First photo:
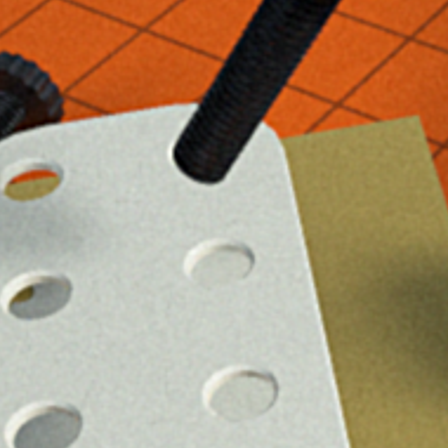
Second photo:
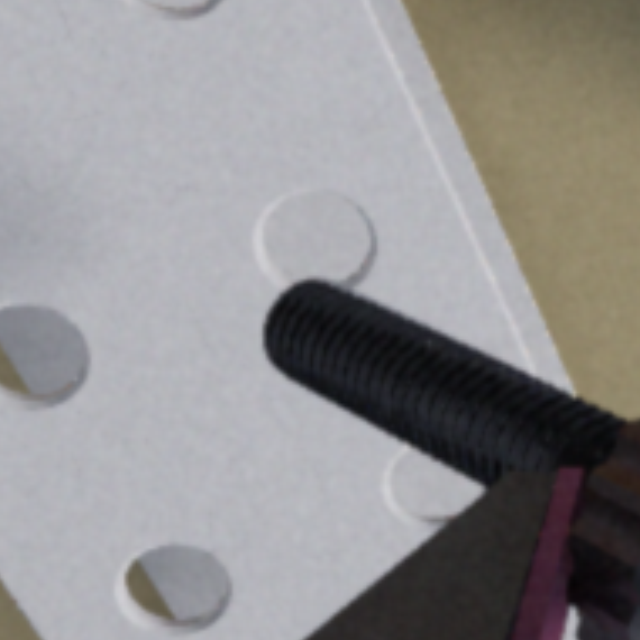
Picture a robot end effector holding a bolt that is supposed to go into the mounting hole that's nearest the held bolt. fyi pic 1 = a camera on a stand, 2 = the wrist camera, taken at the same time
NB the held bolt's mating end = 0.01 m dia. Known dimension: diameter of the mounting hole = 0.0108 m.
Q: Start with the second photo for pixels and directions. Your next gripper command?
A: Tilt the bolt's back end 33° left and 8° farther from the camera, pivoting on its tip. Then push it straight in.
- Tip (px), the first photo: (198, 162)
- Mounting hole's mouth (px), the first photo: (219, 262)
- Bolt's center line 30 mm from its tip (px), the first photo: (279, 35)
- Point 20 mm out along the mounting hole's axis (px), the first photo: (200, 172)
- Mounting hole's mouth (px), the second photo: (315, 244)
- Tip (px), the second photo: (308, 327)
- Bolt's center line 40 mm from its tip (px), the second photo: (595, 475)
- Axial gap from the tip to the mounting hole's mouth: 22 mm
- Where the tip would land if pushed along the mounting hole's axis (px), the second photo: (315, 241)
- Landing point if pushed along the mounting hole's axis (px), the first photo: (219, 261)
